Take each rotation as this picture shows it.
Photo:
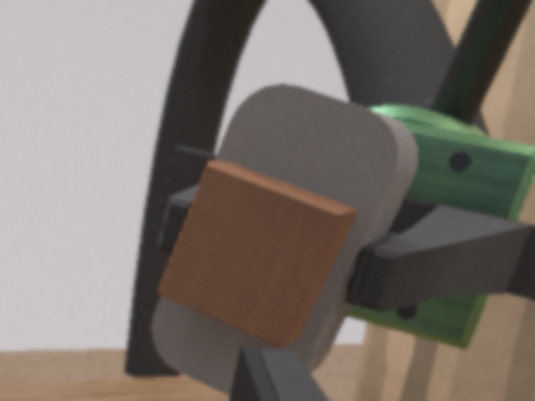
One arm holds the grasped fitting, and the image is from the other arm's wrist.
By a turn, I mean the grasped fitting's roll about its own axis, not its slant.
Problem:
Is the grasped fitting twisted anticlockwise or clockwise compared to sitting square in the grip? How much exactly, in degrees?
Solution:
7° clockwise
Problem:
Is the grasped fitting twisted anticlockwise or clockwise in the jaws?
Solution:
clockwise
